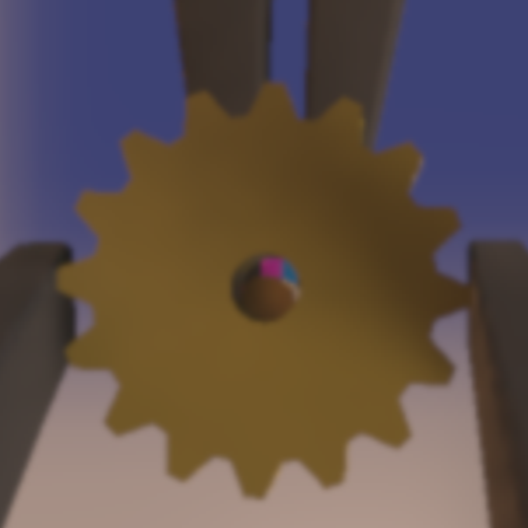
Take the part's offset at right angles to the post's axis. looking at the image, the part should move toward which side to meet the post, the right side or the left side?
the left side
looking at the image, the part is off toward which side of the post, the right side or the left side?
the right side
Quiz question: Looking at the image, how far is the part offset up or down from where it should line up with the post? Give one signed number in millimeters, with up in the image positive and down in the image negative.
+1.3 mm
